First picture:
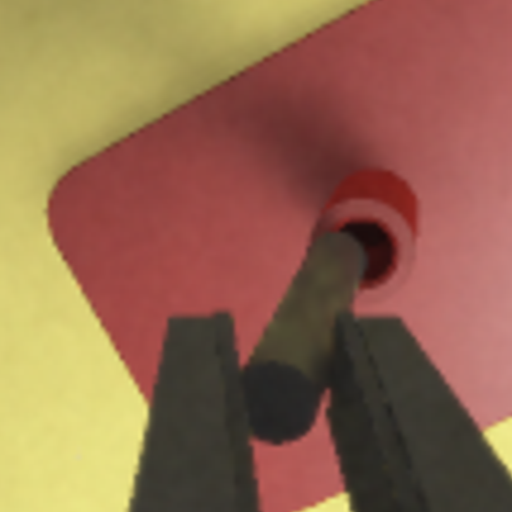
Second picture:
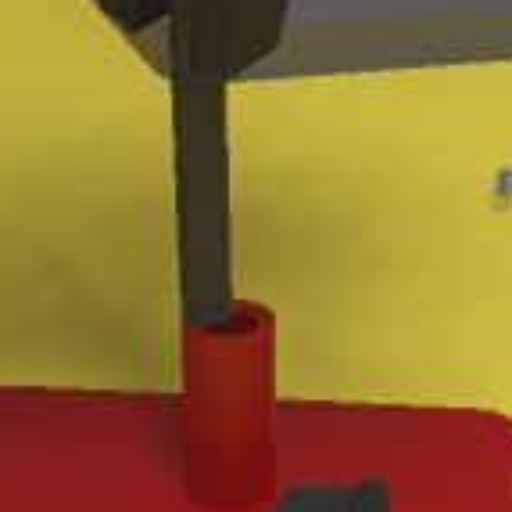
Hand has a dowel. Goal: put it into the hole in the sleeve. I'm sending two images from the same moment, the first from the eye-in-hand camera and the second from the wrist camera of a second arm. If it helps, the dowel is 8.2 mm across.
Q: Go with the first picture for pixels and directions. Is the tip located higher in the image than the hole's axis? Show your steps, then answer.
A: Tip at x=336, y=260, hole at x=361, y=252
Gap along the axis ≈ 0.2 mm
Pushed straight in, it lands at x=336, y=259
Its miss has a component of 8.4 px toward the bottom of the picture
Scale that way ≈ 6.94 px/mm
Offset = 8.4 / 6.94 = 1.2 mm
Final answer: no

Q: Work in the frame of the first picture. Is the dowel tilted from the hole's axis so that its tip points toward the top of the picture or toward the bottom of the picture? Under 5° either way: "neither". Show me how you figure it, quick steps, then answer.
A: Tip at x=336, y=260
50 mm back along its center line: x=287, y=374
If it were straight, that would be at x=290, y=368
The difference has a component of 6.1 px toward the bottom of the picture
At about 9.61 px/mm, that's 6.1 / 9.61 = 0.6 mm
Its tail end leans asin(0.6 / 50) = 1° that way, so its tip points toward the top of the picture
Final answer: neither

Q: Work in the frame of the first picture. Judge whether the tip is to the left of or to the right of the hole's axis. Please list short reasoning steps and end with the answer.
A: Tip at x=336, y=260, hole at x=361, y=252
Gap along the axis ≈ 0.2 mm
Pushed straight in, it lands at x=336, y=259
Its miss has a component of 24.4 px to the left
Scale that way ≈ 7.11 px/mm
Offset = 24.4 / 7.11 = 3.4 mm
Final answer: left
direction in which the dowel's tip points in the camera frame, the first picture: [0.26, -0.24, 0.94]
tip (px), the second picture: x=206, y=315
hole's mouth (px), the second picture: x=228, y=319
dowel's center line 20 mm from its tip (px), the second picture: x=202, y=201
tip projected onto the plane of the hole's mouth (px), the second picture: x=206, y=316

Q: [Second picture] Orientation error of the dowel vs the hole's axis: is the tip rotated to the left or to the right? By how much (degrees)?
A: 1° right

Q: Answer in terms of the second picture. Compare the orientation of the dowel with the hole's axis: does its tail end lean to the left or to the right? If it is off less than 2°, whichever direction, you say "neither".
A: neither
